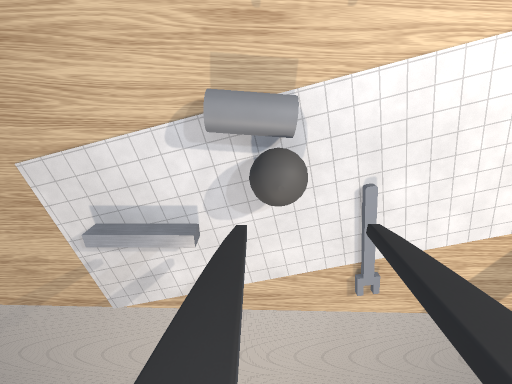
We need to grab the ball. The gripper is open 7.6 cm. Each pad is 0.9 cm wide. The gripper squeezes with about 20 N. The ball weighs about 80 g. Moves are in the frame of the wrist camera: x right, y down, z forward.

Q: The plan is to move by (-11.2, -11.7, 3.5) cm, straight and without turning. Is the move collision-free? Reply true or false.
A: true

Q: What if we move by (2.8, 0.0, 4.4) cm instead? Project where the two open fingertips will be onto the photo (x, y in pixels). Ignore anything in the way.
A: (282, 220) and (374, 220)

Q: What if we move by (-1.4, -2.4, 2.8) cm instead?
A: (229, 191) and (329, 190)
